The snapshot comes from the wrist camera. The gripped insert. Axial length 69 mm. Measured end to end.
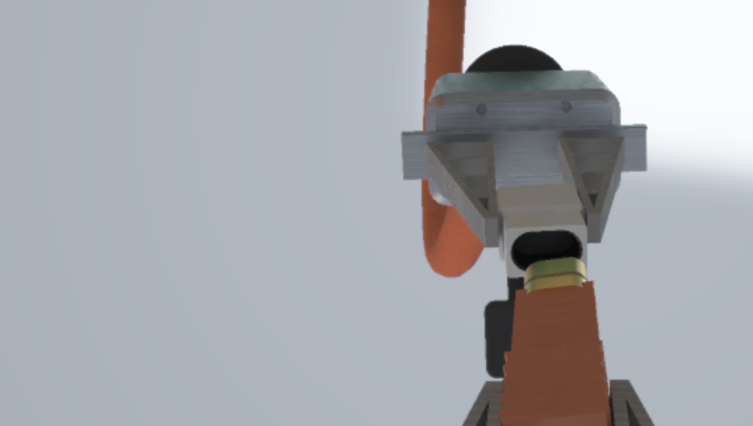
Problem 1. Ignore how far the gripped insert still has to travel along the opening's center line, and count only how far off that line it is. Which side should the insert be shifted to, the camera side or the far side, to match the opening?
The camera side, 1.6 mm.
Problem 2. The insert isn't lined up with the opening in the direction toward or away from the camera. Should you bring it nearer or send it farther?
Nearer
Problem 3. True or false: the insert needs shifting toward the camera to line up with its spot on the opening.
True
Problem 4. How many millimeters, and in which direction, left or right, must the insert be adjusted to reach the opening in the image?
0.8 mm, left
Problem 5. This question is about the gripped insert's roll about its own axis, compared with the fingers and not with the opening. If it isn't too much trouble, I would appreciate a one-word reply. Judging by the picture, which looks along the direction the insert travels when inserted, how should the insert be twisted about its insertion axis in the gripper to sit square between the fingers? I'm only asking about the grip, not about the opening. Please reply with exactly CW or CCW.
CW
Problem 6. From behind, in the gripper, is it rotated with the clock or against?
against
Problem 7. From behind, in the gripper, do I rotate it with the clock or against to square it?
with
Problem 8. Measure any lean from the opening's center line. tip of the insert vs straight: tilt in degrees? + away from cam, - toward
-4°
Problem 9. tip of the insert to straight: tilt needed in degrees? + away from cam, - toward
+4°
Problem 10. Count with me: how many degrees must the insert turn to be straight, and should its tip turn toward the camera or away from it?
4 degrees, away from the camera.
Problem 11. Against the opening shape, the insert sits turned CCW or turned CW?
CCW
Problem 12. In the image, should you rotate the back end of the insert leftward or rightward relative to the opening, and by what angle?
Rightward, 7°
